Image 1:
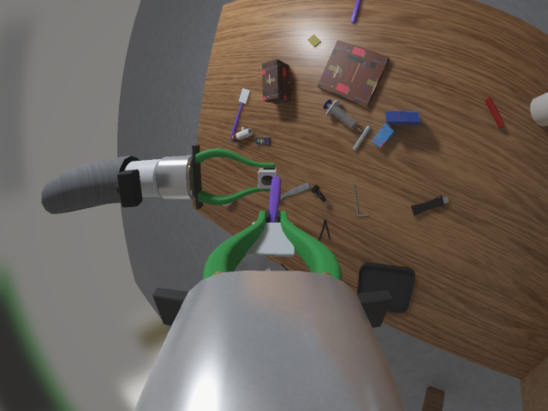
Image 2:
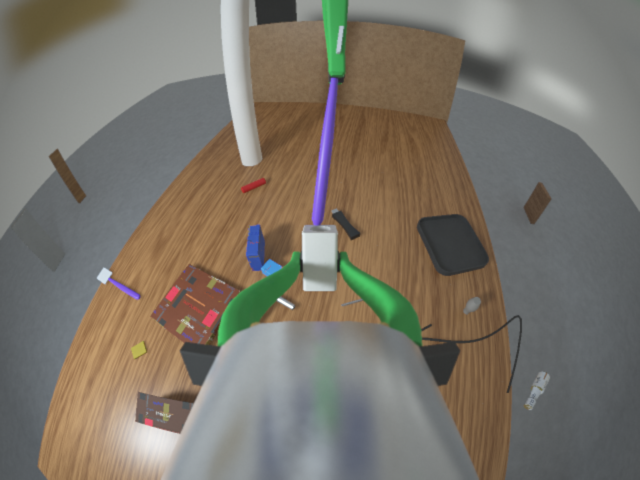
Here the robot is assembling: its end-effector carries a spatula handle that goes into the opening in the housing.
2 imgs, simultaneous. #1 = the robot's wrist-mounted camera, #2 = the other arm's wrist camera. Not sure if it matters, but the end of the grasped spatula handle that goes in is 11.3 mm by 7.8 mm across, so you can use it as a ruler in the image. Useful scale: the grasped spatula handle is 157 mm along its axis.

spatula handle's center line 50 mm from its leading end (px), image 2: (325, 152)
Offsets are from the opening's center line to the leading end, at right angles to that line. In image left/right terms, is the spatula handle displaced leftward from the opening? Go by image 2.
Yes
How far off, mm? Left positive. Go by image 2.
2.2 mm
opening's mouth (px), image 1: (267, 180)
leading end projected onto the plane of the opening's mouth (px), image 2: (317, 224)
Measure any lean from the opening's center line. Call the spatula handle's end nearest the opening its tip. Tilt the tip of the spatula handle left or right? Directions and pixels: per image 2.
Right
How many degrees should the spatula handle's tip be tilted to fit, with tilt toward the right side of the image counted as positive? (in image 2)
6.6°
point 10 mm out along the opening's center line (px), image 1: (267, 182)
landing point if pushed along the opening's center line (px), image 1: (276, 178)
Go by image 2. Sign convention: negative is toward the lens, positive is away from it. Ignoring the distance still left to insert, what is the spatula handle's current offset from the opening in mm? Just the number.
11.7
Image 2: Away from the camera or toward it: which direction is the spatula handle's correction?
Toward the camera.
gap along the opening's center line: 0.5 mm
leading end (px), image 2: (317, 224)
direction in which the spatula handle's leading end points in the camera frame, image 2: [-0.12, 0.95, 0.29]
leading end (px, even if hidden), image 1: (276, 178)
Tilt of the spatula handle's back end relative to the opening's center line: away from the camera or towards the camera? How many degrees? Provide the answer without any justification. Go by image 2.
towards, 2.2°
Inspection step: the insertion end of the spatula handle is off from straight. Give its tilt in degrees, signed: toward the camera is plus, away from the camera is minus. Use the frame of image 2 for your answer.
-2.2°
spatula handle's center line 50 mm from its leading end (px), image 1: (275, 192)
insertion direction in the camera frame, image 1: [0.00, -0.30, 0.95]
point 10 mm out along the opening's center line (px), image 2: (320, 213)
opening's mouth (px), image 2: (320, 228)
